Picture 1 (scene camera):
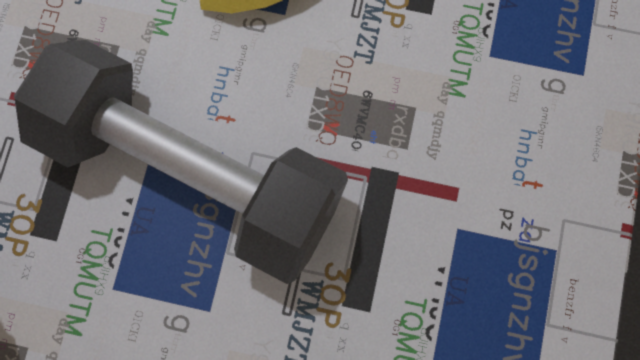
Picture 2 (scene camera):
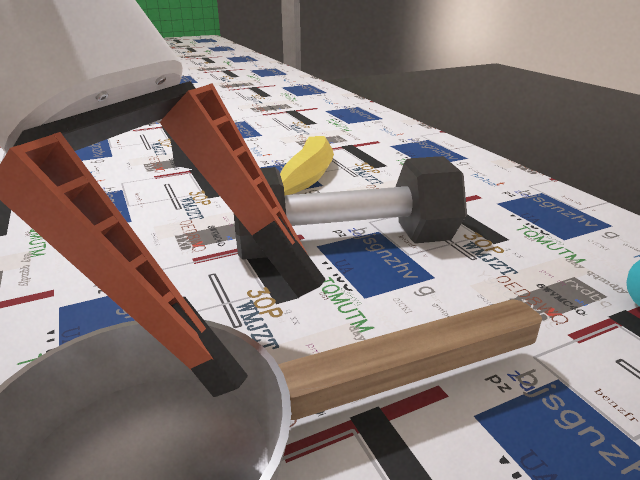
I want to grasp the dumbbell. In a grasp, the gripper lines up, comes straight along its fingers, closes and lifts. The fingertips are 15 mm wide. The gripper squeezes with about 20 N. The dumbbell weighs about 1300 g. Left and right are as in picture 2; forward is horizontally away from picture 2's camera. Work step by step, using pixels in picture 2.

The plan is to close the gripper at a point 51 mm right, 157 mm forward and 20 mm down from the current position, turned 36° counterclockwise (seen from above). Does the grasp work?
Open fingertips: [347, 202] and [371, 242]
Their height above the table: 20 mm
Way in: clear.
The fingers overlap it by 33 mm from their tips.
Width at the pads: 23 mm
Once gripped, the pads press on it head-on.
Weight: about 1300 g
Center of mass: [346, 206]
The pads can hold that.
Answer: Yes
